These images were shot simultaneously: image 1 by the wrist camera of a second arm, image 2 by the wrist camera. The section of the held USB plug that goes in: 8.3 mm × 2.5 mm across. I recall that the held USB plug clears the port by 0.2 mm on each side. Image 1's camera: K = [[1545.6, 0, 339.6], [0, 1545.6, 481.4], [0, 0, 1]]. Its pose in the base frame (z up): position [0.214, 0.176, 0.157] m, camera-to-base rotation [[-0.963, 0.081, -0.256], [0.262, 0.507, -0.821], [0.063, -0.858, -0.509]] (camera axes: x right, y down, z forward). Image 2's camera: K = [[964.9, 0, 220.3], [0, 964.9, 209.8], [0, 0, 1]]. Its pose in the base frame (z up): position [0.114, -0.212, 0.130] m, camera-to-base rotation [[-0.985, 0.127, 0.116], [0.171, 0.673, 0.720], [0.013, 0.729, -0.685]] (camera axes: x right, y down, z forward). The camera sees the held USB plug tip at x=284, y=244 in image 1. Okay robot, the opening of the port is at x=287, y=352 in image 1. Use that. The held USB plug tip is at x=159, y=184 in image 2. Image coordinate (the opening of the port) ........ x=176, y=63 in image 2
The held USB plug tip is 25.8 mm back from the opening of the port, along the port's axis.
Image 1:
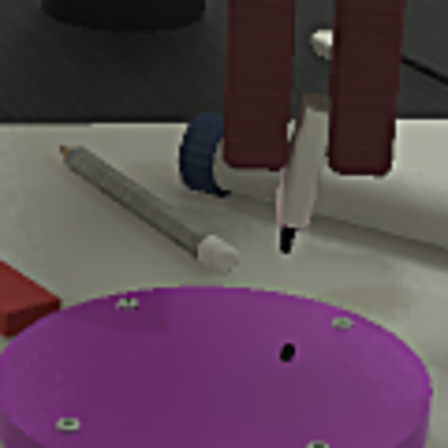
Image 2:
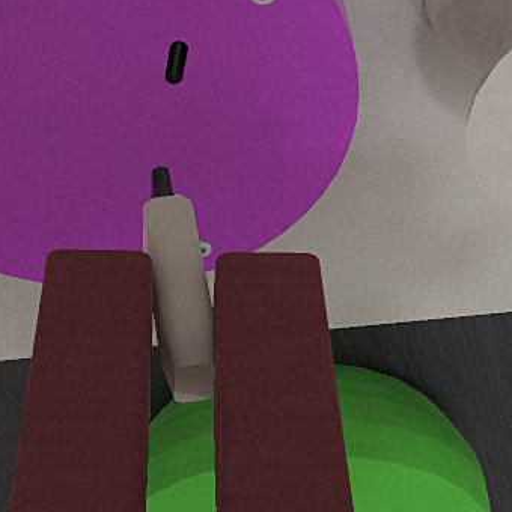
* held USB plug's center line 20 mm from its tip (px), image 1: x=305, y=157
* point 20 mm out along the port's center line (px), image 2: x=173, y=149
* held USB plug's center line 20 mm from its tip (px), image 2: x=180, y=302
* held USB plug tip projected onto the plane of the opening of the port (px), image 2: x=164, y=69
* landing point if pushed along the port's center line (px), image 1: x=279, y=355
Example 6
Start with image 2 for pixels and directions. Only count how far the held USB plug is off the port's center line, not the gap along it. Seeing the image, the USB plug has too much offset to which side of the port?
The left
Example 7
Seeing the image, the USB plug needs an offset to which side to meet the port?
The right
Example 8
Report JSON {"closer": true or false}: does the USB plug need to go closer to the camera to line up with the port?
{"closer": true}
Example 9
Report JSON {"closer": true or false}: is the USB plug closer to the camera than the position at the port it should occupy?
{"closer": false}
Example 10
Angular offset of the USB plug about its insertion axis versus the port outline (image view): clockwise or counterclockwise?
counterclockwise
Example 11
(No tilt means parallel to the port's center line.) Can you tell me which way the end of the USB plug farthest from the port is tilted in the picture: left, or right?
Right
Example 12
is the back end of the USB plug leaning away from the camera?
yes
